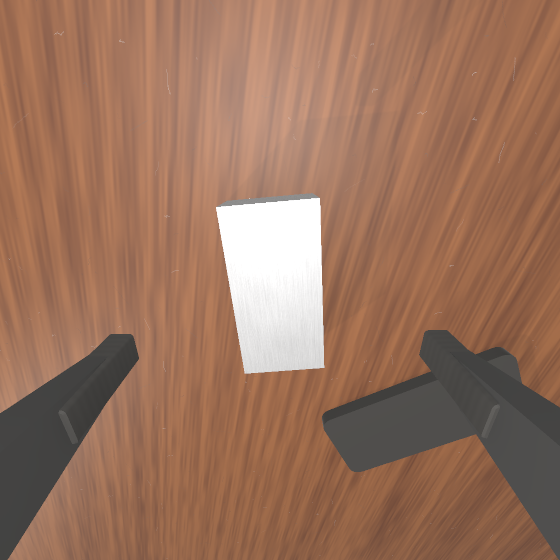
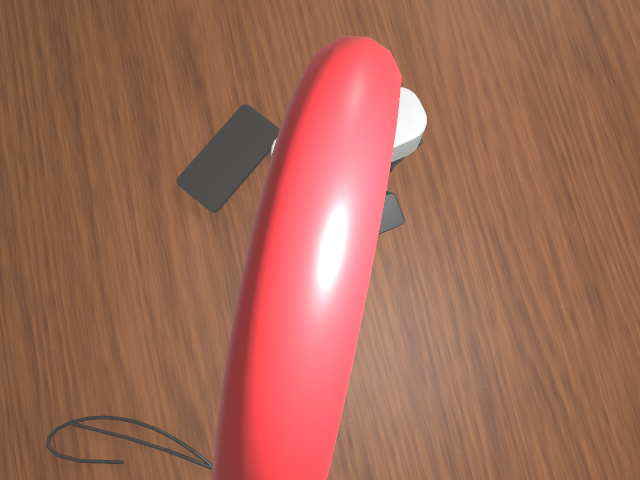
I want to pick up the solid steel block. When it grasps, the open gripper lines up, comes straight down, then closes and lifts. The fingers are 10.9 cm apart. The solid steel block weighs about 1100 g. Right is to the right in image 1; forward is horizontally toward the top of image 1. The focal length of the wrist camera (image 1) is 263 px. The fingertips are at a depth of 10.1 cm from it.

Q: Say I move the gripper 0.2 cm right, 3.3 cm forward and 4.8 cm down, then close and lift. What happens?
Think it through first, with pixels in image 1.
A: Open fingertips: (174, 233) and (391, 231)
Their height above the table: 2.3 cm
Way in: clear.
The fingers overlap it by 0.5 cm from their tips.
Width at the pads: 4.8 cm
Once gripped, the pads press on it head-on.
Weight: about 1100 g
Center of mass: (277, 287), 3.4 cm horizontally from the middle of where it's gripped
That's more twist than the pads can resist.
Answer: It swings in the fingers, since they grip too far from its center of mass.

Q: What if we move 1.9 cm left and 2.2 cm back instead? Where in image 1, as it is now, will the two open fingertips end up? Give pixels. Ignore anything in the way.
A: (101, 391) and (364, 387)
